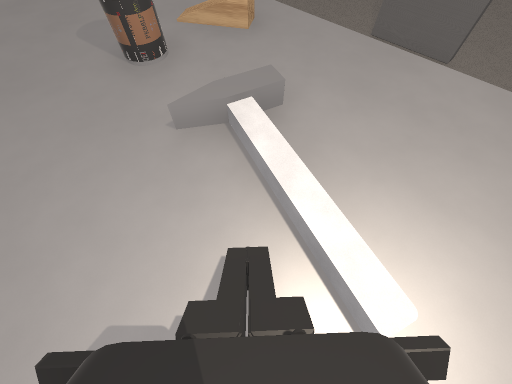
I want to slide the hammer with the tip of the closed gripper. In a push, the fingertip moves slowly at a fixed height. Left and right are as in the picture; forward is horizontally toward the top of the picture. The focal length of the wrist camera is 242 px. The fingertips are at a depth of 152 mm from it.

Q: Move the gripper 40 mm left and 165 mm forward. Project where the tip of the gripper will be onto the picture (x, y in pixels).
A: (211, 94)

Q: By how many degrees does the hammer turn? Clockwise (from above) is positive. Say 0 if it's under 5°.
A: 28

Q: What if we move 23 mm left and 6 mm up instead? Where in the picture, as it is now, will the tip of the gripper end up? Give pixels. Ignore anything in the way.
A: (209, 256)
